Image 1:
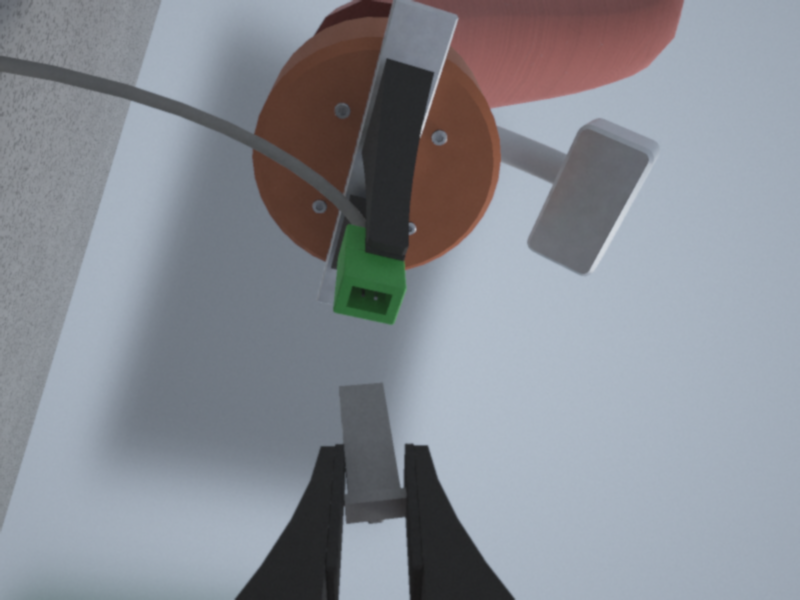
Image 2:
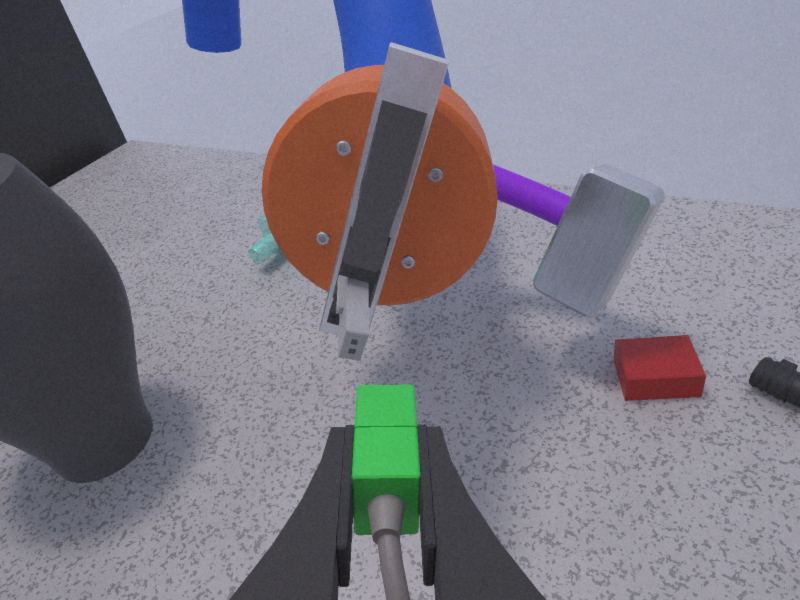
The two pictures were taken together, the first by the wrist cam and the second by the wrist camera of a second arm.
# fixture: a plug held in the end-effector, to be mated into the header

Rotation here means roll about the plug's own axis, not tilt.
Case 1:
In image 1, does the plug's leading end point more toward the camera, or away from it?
away
